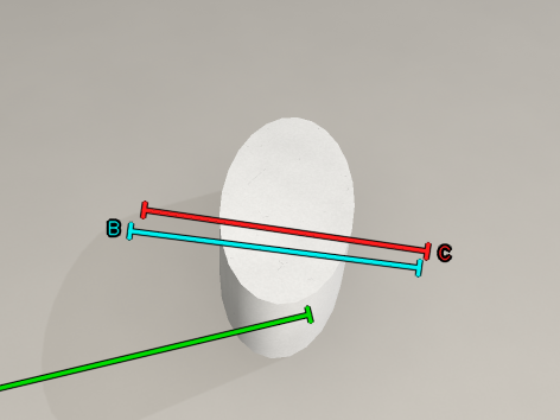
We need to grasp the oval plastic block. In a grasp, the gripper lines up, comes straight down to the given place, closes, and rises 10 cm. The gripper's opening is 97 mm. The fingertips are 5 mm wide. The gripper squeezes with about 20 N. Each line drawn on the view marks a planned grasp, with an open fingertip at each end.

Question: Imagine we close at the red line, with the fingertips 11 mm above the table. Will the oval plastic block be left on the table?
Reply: No
